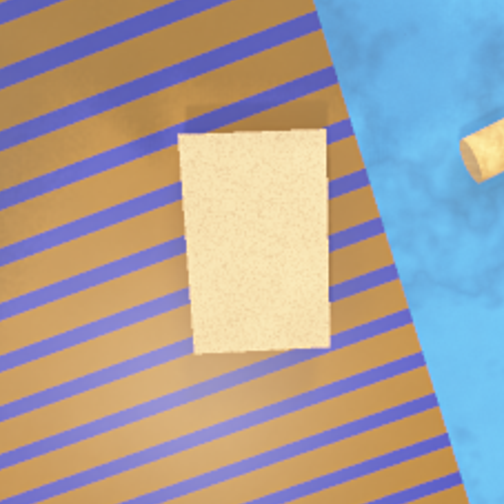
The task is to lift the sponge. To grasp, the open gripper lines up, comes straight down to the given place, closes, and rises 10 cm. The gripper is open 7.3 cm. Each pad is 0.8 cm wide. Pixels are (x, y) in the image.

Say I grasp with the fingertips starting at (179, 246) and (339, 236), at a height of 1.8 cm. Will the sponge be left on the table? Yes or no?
No
